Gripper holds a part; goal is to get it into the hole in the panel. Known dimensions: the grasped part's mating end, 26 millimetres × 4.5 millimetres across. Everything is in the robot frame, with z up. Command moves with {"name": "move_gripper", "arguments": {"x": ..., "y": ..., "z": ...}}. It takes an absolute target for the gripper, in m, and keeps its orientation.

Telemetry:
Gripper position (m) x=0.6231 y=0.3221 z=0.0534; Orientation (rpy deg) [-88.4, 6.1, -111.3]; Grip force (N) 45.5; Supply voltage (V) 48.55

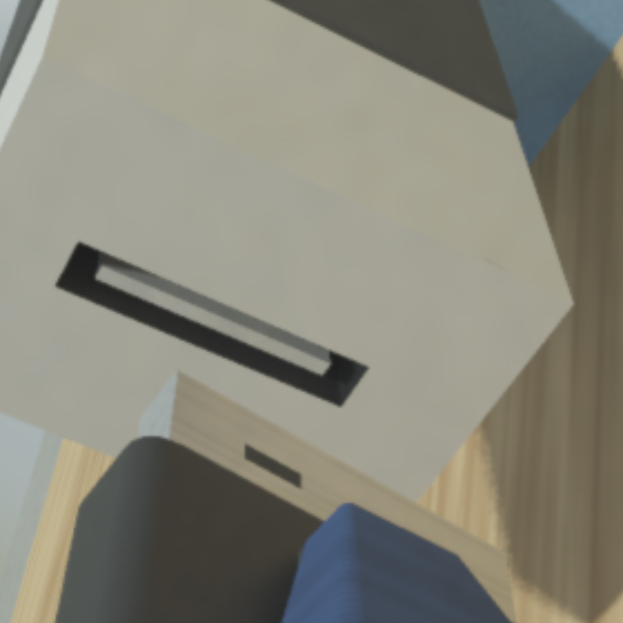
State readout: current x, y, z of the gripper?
x=0.6231 y=0.3221 z=0.0534

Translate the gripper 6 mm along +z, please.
{"name": "move_gripper", "arguments": {"x": 0.6231, "y": 0.3221, "z": 0.0594}}
